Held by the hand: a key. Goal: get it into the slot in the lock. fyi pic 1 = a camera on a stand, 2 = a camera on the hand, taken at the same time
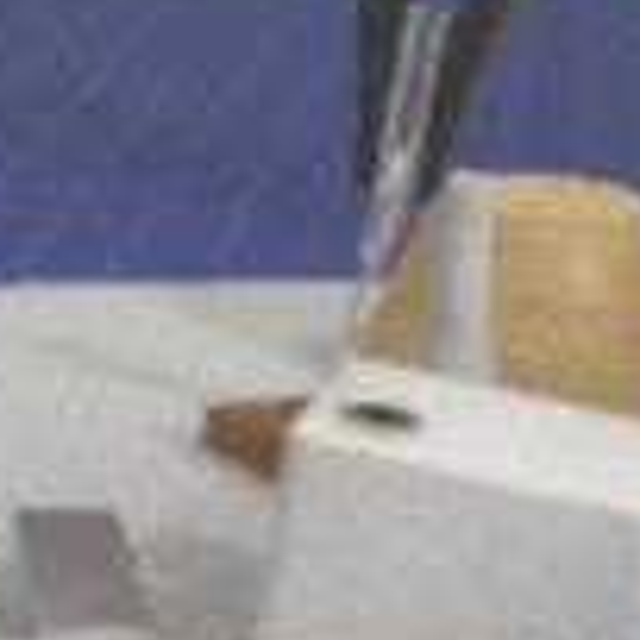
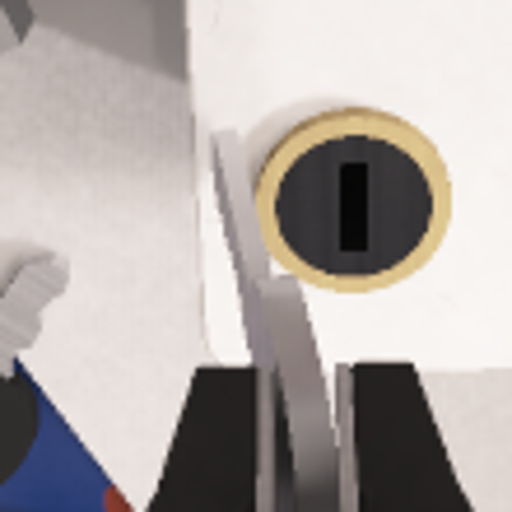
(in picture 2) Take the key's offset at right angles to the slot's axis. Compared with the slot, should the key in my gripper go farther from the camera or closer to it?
It should go farther from the camera.
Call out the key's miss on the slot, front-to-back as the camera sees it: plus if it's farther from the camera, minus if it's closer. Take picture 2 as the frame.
-7 mm
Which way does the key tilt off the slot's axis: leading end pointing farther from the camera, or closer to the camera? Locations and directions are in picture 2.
closer
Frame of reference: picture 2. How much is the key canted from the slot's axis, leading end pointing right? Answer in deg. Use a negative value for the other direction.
-8
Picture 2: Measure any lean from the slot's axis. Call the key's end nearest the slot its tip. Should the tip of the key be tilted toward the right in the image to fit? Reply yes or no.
yes
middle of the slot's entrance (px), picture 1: (381, 415)
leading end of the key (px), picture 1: (333, 384)
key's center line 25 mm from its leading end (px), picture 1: (369, 273)
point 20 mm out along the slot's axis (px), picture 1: (400, 317)
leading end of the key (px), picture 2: (222, 150)
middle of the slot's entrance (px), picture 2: (353, 207)
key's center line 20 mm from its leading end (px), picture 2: (253, 287)
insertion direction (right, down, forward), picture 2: [0.00, -0.60, 0.80]
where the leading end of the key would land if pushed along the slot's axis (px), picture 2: (222, 141)
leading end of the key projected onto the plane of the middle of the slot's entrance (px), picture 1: (332, 393)
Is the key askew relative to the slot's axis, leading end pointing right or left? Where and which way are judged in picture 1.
left
